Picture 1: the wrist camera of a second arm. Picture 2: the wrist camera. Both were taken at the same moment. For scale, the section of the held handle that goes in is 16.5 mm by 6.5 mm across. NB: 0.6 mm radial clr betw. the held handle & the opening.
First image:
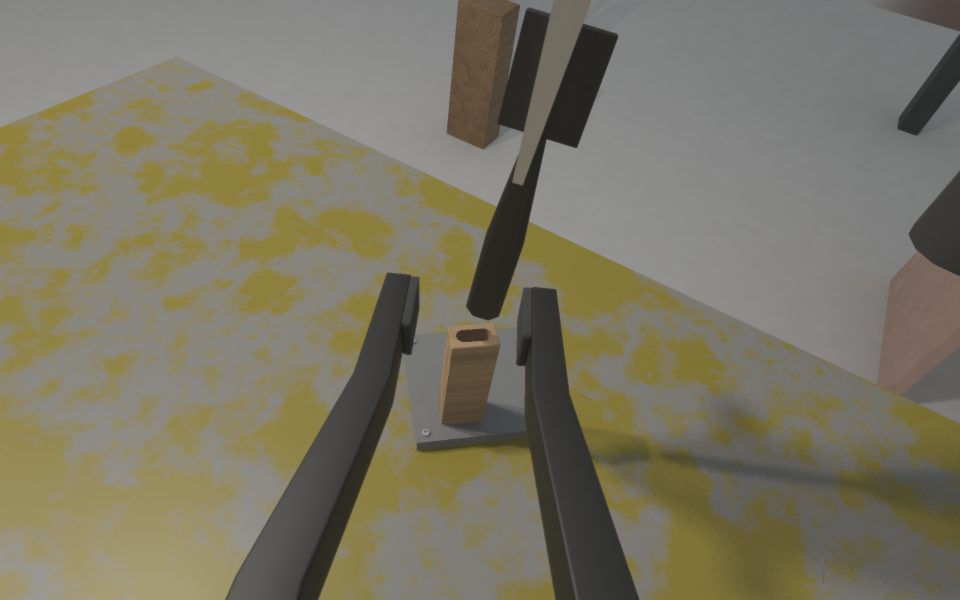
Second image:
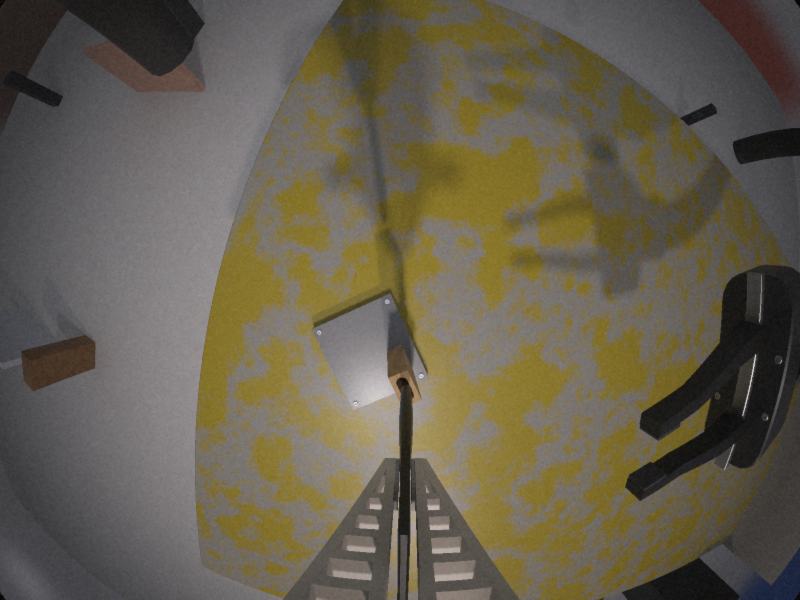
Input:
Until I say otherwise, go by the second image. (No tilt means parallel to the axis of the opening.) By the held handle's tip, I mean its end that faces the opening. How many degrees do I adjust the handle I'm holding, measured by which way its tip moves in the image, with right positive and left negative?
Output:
-3°

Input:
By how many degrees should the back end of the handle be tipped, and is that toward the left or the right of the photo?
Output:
3°, toward the right.

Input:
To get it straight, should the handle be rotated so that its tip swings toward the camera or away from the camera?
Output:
Toward the camera

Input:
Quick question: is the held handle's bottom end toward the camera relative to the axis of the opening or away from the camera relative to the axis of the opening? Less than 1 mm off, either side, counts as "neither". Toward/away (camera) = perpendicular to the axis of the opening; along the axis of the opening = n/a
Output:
toward

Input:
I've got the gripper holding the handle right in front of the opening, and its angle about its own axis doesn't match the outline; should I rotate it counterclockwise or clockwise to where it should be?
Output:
Rotate it 25° counterclockwise.

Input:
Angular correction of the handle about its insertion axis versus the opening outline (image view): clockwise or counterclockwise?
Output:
counterclockwise

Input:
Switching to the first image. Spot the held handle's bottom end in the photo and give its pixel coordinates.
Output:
x=481, y=315

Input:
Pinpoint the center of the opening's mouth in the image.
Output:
x=473, y=335

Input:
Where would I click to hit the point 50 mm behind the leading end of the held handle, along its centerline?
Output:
x=506, y=233

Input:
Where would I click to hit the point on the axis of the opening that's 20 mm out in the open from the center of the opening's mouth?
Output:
x=478, y=308

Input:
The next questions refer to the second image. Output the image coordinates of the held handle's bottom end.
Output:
x=406, y=395

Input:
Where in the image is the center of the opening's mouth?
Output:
x=405, y=389

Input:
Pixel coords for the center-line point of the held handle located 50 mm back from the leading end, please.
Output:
x=405, y=428

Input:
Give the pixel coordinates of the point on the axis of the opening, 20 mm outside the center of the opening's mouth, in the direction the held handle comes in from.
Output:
x=407, y=400

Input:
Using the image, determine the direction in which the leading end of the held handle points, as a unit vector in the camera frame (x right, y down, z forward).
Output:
[0.02, 0.00, 1.00]

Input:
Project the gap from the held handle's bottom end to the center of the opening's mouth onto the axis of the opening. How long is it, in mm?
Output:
15.5 mm

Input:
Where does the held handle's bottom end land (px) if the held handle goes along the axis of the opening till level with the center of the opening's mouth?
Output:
x=404, y=386

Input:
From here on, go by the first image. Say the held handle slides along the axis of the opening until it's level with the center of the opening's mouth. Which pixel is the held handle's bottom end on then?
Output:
x=477, y=335
